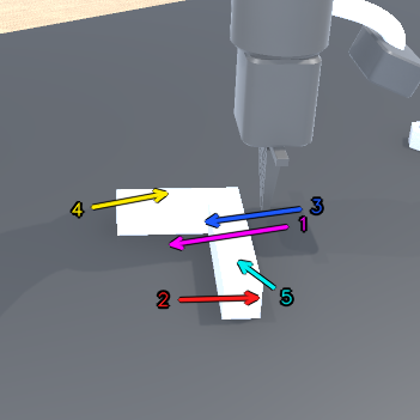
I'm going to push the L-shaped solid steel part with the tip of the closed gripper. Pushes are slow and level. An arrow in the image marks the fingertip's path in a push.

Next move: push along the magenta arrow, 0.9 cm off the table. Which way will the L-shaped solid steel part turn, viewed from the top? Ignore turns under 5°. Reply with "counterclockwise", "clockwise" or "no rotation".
no rotation
